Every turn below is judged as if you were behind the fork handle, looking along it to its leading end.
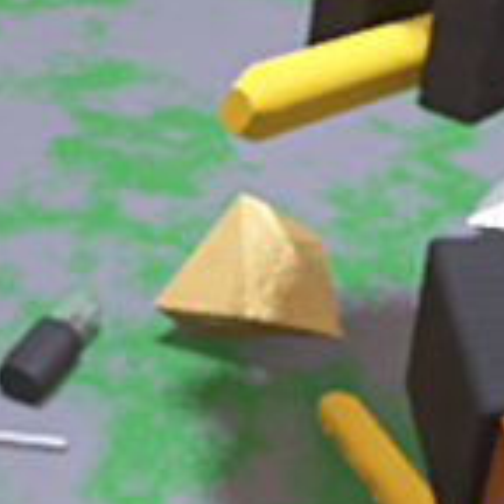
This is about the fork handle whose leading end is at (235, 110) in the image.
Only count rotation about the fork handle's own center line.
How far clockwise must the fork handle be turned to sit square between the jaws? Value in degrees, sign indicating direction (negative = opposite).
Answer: +30
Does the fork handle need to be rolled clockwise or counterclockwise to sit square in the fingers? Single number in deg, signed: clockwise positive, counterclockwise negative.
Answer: +30
